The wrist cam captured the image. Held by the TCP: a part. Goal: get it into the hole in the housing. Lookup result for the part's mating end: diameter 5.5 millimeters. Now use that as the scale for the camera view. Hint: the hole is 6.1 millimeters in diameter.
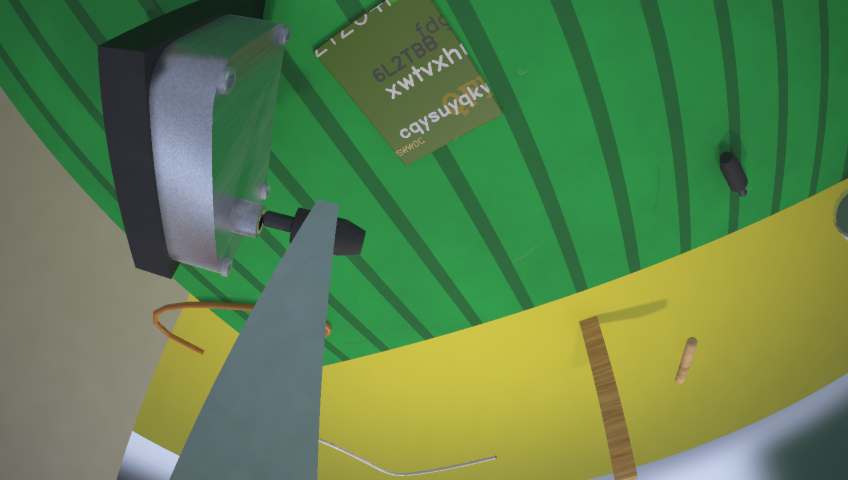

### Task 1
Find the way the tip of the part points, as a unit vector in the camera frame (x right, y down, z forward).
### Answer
[-0.95, -0.24, -0.18]

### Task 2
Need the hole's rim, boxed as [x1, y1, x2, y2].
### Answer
[258, 213, 263, 230]

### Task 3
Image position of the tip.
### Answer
(264, 217)

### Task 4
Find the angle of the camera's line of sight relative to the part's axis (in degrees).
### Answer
77.0

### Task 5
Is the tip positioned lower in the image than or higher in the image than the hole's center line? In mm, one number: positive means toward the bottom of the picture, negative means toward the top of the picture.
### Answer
-1.7

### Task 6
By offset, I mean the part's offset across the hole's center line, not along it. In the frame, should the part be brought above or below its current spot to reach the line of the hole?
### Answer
Below

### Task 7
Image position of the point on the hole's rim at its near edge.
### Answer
(259, 221)

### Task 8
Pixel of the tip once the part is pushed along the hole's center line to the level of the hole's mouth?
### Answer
(260, 216)

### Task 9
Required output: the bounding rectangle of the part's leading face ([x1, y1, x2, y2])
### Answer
[262, 212, 266, 223]

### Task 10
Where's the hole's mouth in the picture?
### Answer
(260, 221)

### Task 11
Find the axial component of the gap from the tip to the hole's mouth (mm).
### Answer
1.3

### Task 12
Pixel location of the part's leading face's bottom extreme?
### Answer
(262, 223)

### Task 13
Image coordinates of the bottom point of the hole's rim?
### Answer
(258, 230)
